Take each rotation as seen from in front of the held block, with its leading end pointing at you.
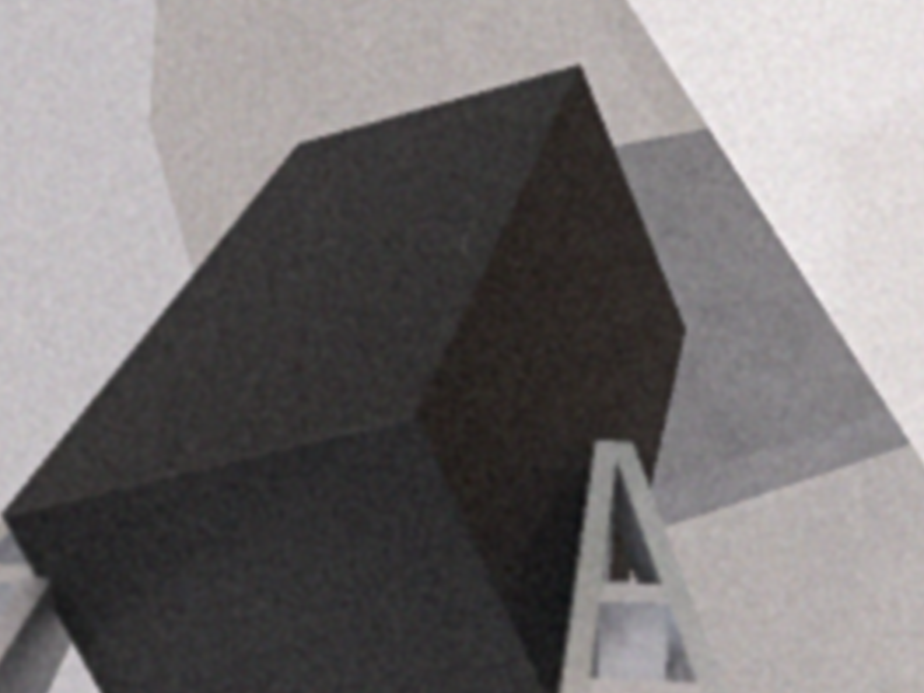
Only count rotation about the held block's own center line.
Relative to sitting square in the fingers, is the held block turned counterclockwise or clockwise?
clockwise

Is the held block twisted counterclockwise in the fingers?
no
